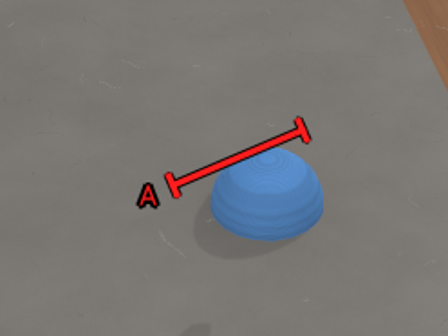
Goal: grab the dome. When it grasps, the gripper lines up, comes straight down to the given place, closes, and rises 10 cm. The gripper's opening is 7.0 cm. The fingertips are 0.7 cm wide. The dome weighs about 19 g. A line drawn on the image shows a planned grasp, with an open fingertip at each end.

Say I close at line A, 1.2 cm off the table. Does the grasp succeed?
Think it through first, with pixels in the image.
Open fingertips: (172, 185) and (302, 130)
Way in: clear.
The fingers overlap it by 0.4 cm from their tips.
They only catch its edge, so the first finger pushes it aside.
Answer: No.
